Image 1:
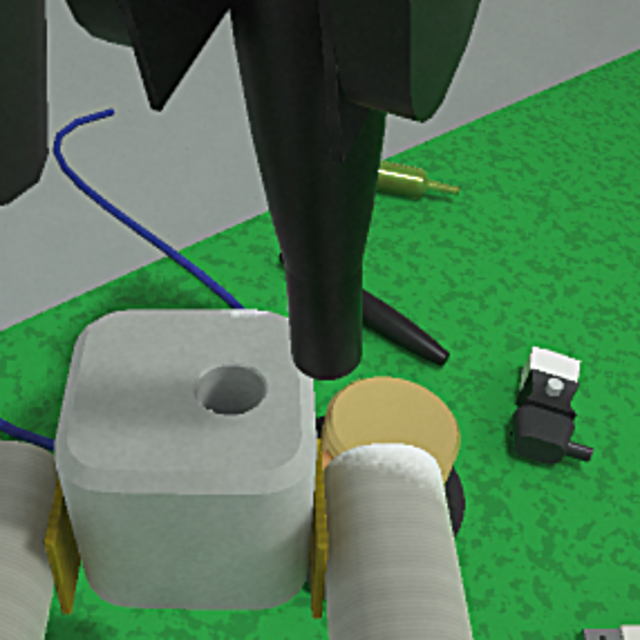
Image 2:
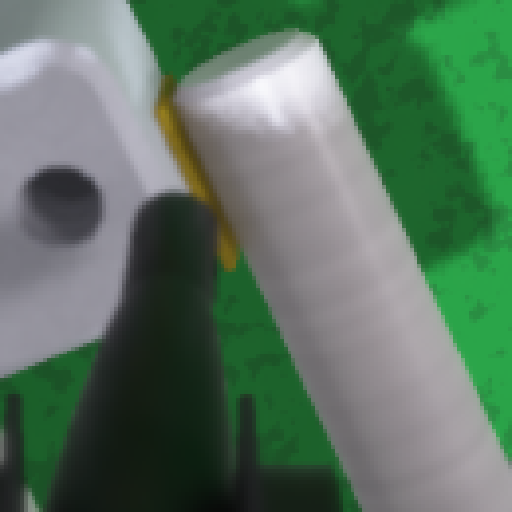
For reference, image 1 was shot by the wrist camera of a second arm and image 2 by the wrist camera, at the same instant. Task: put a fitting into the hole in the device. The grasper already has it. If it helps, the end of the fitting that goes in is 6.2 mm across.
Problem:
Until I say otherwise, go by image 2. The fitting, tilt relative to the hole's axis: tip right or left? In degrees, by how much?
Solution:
right, 1°
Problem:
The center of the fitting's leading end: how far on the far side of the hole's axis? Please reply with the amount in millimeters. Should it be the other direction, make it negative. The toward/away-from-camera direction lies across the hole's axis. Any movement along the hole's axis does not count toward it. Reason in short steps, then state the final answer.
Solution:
Image 2: tip at (175, 227), hole at (60, 208)
Image 1: tip at (327, 354), hole at (230, 387)
Let g be the gap along the axis, d the offset away from image 2's camera, and s the offset to the right in image 2
s ≈ 8.6 mm
In image 2 it looks -0.3 mm out along the axis: 0.4 g + 0.92 d - 0.07 s = -0.3
In image 1 it looks 2.6 mm out along the axis: 0.69 g - 0.59 d - 0.41 s = 2.6
Solving: g = 6.7 mm, d = -2.6 mm
So: -2.6
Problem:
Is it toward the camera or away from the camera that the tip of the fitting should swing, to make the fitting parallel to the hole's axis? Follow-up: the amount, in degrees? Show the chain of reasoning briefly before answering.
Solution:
If it were straight, the fitting would be seen about 23° from end-on
It's seen about 29° from end-on
Its back end leans 29 - 23 = 6° away from the camera, so its tip points toward the camera
So: away, 6°
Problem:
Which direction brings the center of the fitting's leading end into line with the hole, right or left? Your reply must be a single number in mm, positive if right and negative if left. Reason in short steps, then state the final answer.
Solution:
Tip at (175, 227), hole at (60, 208)
Gap along the axis ≈ 6.7 mm
Pushed straight in, it lands at (177, 192)
Its miss has a component of 113.9 px right
Scale that way ≈ 13.25 px/mm
Offset = 113.9 / 13.25 = 8.6 mm
So: -8.6
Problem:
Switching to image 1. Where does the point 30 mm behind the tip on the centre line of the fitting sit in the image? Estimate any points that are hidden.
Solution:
(314, 53)
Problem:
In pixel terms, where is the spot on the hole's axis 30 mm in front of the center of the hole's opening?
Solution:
(222, 105)
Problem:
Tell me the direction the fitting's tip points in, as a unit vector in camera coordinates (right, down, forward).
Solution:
[0.08, 0.73, 0.68]
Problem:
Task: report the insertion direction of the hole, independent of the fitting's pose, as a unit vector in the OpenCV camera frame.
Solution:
[0.00, 0.78, 0.63]
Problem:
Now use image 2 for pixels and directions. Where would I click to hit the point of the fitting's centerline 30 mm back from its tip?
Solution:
(144, 493)
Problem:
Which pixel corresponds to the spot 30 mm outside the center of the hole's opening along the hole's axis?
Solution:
(17, 407)
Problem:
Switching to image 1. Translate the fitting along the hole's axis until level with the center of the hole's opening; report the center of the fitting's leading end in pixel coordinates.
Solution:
(323, 406)
